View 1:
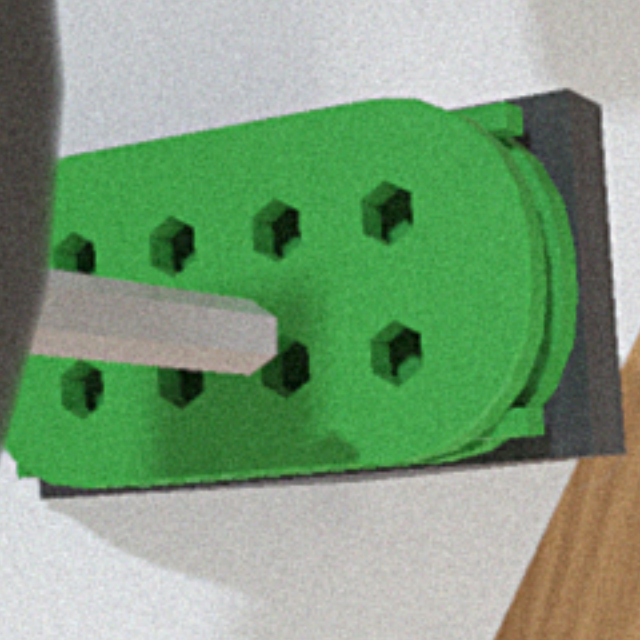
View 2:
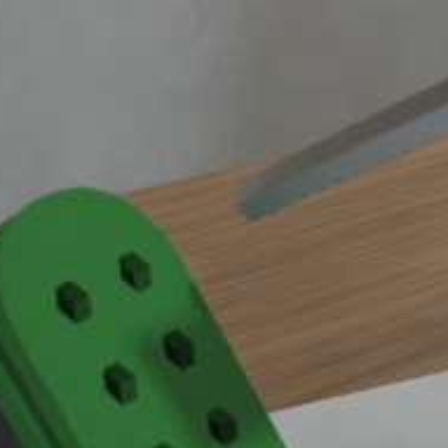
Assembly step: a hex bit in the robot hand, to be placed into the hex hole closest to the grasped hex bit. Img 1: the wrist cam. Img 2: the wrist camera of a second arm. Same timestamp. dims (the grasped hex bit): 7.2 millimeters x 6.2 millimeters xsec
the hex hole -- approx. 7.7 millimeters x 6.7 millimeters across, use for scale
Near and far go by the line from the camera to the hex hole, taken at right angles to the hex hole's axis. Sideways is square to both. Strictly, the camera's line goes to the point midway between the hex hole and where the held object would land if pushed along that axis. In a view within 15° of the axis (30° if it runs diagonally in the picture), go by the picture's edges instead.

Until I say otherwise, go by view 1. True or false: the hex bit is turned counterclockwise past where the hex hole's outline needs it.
False
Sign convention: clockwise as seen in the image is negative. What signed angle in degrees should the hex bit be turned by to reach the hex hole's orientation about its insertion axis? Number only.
4
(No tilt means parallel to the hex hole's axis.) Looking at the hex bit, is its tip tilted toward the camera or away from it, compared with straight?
toward
